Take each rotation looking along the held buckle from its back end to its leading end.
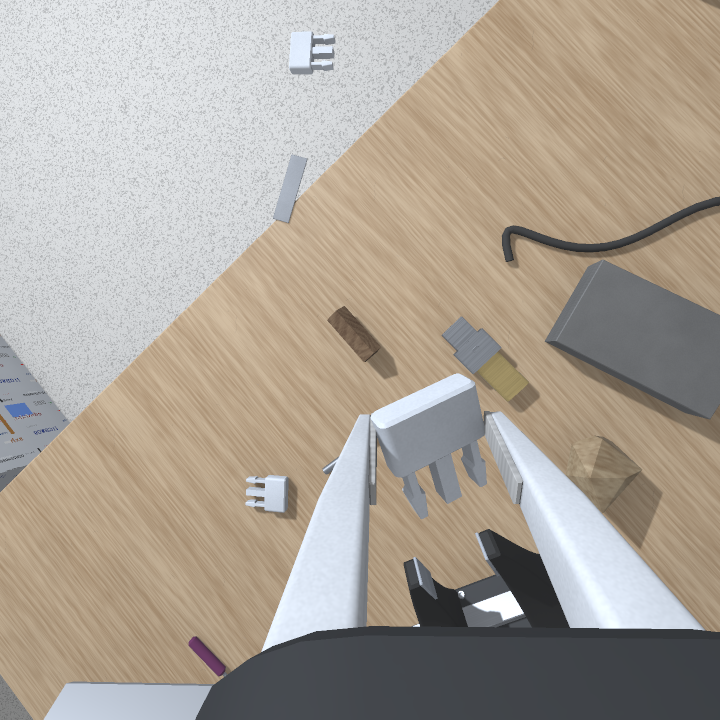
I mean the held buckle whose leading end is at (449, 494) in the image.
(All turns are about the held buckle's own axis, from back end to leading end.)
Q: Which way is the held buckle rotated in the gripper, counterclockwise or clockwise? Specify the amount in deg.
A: Counterclockwise, 22.6°
